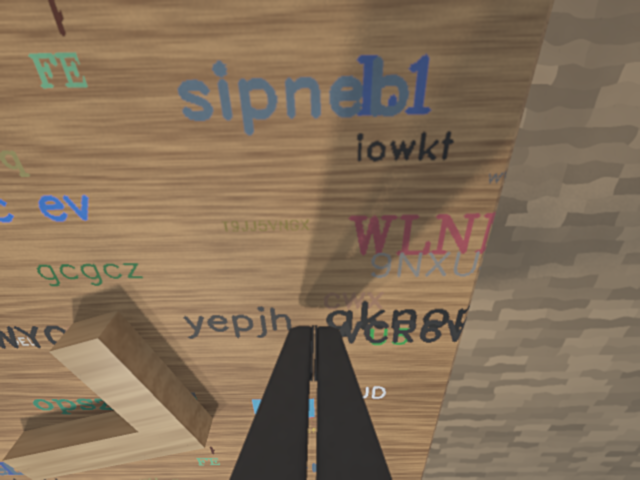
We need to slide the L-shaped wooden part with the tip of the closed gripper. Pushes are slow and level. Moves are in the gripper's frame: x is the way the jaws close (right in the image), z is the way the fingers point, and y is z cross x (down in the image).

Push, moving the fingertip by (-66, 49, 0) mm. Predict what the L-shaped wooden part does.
It slides along with almost no turn.

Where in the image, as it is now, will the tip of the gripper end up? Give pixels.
(156, 409)
